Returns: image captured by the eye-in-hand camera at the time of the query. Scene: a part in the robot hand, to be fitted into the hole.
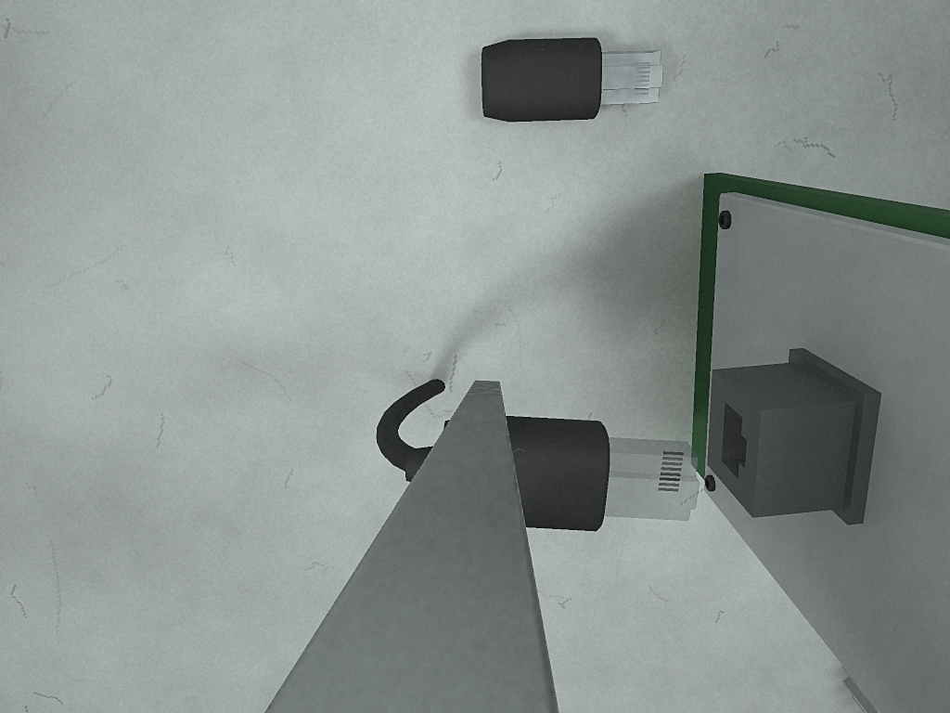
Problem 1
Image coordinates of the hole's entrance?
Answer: [731, 440]
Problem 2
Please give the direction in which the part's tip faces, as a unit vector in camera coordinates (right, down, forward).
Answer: [1.00, 0.06, 0.00]
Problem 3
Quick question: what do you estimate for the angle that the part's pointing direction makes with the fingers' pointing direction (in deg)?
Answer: 88°
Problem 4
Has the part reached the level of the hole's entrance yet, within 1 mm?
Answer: No
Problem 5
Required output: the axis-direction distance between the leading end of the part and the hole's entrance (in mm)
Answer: 11 mm
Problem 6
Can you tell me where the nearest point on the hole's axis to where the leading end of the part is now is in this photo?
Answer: [673, 445]
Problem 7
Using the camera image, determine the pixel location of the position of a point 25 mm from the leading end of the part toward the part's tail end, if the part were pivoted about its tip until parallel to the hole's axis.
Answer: [543, 495]
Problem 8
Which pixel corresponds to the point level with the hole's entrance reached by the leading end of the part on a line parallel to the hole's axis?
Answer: [750, 474]
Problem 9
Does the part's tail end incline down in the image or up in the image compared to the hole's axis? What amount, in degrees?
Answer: Up, 9°
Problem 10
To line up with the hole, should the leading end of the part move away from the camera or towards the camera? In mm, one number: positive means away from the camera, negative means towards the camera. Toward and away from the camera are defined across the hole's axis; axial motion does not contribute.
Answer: 6
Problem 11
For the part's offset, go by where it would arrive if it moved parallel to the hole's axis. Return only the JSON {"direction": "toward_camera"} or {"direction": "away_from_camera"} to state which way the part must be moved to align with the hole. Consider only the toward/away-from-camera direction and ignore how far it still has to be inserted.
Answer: {"direction": "away_from_camera"}
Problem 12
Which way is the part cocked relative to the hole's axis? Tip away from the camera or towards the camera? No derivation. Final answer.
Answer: Towards
